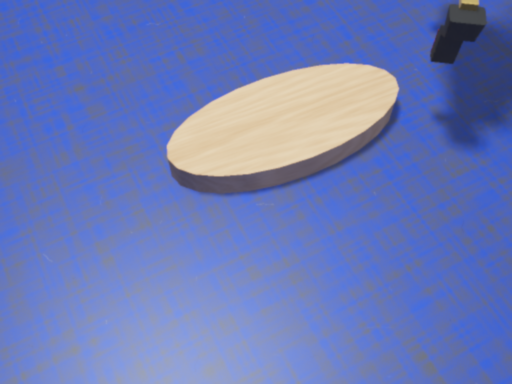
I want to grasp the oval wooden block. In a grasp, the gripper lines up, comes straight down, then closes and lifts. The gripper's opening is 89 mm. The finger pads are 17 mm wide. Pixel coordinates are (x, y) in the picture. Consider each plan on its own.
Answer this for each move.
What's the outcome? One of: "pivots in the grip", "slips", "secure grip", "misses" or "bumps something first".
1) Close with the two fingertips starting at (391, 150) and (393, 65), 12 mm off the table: slips
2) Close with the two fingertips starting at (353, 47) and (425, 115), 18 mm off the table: slips
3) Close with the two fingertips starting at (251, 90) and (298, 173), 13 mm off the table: secure grip
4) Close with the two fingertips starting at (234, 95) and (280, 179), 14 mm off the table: secure grip
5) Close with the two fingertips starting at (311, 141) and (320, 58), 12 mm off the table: bumps something first
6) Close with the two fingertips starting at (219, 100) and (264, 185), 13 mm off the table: secure grip
